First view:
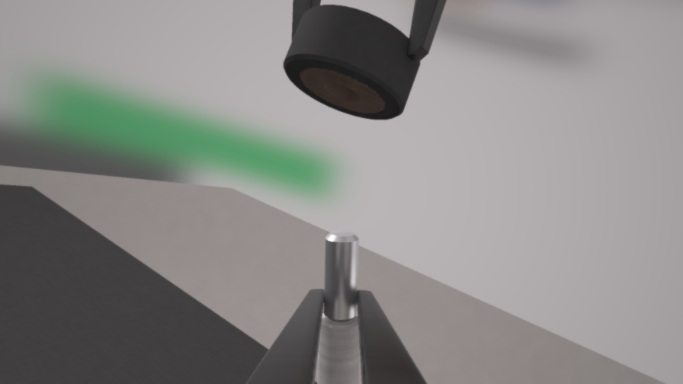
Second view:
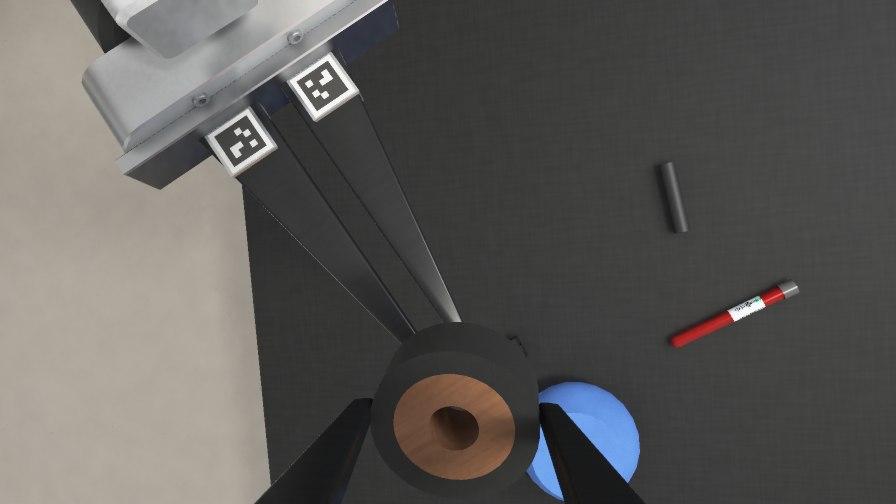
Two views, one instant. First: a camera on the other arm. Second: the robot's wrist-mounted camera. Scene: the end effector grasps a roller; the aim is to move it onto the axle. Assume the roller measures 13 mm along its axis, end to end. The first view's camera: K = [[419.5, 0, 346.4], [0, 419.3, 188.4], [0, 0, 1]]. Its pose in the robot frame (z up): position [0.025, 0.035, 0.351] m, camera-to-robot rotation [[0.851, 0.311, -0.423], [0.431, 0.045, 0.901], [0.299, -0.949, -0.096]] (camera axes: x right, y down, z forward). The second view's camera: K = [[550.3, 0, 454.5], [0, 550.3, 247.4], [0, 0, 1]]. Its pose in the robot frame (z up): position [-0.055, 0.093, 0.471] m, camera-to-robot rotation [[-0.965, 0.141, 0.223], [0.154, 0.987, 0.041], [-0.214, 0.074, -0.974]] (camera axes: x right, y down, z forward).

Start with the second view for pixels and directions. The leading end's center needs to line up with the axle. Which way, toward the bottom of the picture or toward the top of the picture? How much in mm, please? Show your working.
Leading end at (461, 390), axle at (449, 361)
Gap along the axis ≈ 34.4 mm
Pushed straight on, it lands at (460, 370)
Its miss has a component of 9.1 px toward the bottom of the picture
Scale that way ≈ 3.81 px/mm
Offset = 9.1 / 3.81 = 2.4 mm
Final answer: 2.4 mm up
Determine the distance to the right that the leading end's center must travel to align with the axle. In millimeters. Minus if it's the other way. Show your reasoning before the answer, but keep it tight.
Leading end at (461, 390), axle at (449, 361)
Gap along the axis ≈ 34.4 mm
Pushed straight on, it lands at (460, 370)
Its miss has a component of 10.7 px to the right
Scale that way ≈ 3.74 px/mm
Offset = 10.7 / 3.74 = 2.9 mm
Final answer: -2.9
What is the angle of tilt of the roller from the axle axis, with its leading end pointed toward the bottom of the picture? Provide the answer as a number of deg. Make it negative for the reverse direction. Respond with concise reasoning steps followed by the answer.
Leading end at (461, 390)
10 mm back along its center line: (455, 419)
If it were straight, that would be at (461, 398)
The difference has a component of 21.4 px toward the bottom of the picture
At about 5.48 px/mm, that's 21.4 / 5.48 = 3.9 mm
Its rear end leans asin(3.9 / 10) = 23° that way, so its leading end points toward the top of the picture
Final answer: -23
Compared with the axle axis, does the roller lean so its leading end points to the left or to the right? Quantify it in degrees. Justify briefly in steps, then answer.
Leading end at (461, 390)
10 mm back along its center line: (455, 419)
If it were straight, that would be at (461, 398)
The difference has a component of 6.1 px to the left
At about 5.34 px/mm, that's 6.1 / 5.34 = 1.1 mm
Its rear end leans asin(1.1 / 10) = 6° that way, so its leading end points to the right
Final answer: 6° right
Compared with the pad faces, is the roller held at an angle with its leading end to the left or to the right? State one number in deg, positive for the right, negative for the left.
+6
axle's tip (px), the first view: (342, 233)
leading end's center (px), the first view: (342, 92)
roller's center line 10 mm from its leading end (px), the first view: (356, 56)
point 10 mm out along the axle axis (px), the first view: (343, 193)
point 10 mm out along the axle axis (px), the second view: (449, 365)
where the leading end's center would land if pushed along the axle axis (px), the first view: (338, 230)
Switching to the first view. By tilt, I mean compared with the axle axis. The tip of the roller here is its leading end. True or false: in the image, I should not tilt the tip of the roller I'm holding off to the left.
True
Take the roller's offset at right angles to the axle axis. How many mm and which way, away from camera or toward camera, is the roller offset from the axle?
3.6 mm away from the camera.
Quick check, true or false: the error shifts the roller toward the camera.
False
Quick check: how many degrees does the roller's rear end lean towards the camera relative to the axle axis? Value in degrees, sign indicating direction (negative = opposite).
-15
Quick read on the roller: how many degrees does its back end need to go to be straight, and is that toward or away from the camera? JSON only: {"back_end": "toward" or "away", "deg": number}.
{"back_end": "toward", "deg": 15}
